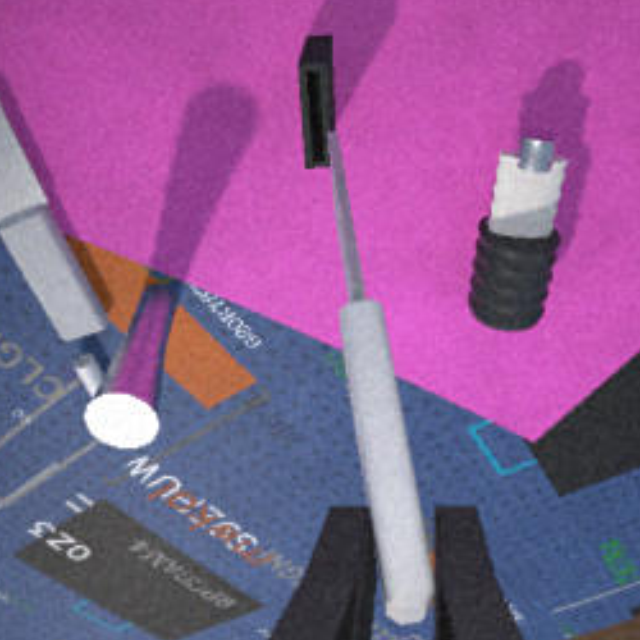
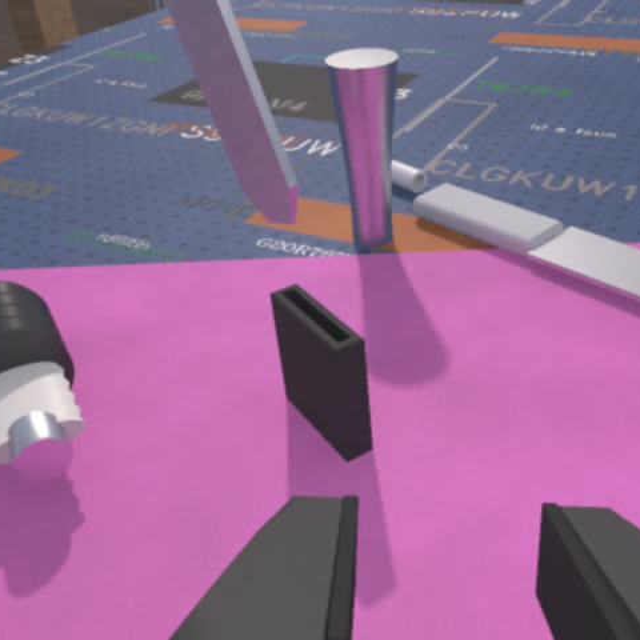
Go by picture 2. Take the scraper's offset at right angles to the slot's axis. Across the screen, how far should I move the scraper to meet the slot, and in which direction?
4.5 mm to the right
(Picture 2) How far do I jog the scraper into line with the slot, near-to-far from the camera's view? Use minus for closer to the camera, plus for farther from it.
+2.5 mm
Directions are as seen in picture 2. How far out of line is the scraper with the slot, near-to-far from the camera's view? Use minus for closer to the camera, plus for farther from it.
-2.5 mm
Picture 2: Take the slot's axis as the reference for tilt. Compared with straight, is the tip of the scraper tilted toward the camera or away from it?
The tip is tilted 15° toward the camera.
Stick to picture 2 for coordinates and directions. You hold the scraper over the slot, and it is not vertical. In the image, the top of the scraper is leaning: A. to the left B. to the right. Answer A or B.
A
